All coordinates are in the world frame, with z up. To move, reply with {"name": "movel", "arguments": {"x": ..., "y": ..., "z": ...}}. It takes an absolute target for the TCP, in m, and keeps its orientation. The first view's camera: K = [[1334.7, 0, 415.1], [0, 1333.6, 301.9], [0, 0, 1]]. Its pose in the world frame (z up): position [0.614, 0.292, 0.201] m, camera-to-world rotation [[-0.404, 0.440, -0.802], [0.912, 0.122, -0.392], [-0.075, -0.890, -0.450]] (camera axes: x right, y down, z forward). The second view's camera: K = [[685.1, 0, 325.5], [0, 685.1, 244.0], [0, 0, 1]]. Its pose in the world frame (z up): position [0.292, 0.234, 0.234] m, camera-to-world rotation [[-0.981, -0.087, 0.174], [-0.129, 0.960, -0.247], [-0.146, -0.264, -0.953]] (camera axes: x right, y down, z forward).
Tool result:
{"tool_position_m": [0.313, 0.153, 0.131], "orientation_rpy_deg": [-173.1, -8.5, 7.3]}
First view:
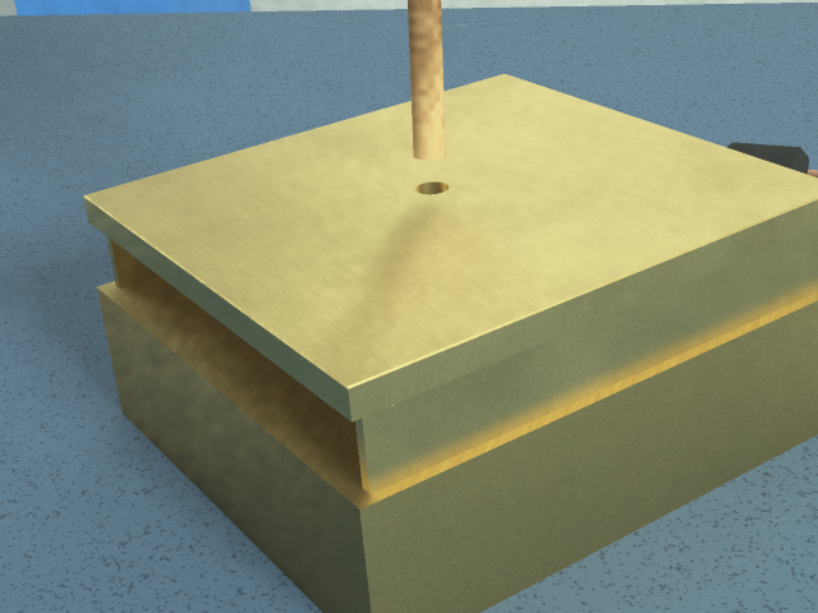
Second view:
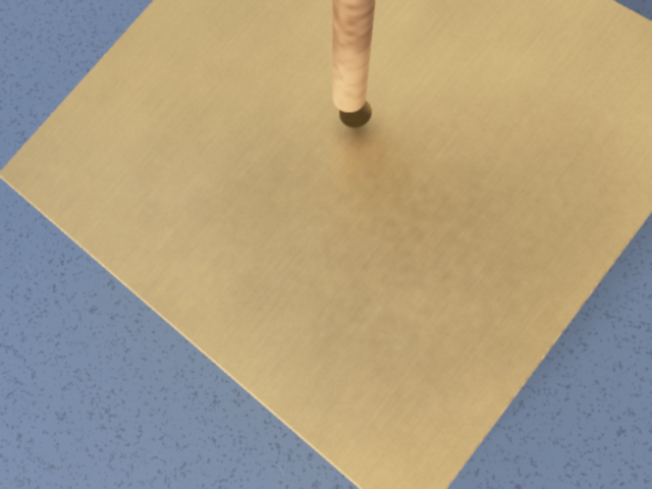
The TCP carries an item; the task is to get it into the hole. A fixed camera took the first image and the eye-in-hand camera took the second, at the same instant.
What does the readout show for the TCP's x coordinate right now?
0.313 m
